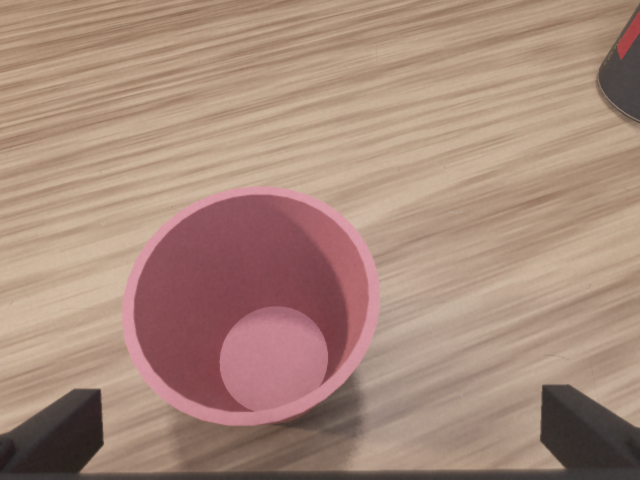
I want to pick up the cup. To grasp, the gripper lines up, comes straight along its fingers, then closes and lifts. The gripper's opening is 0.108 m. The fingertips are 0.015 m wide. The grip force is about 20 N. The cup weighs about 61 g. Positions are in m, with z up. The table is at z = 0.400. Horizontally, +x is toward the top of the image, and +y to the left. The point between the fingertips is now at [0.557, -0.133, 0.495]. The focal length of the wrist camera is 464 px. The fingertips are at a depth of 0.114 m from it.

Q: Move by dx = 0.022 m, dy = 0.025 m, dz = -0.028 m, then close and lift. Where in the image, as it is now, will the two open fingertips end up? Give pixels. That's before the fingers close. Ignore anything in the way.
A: [77, 360] and [412, 357]

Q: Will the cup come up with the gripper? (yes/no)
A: yes
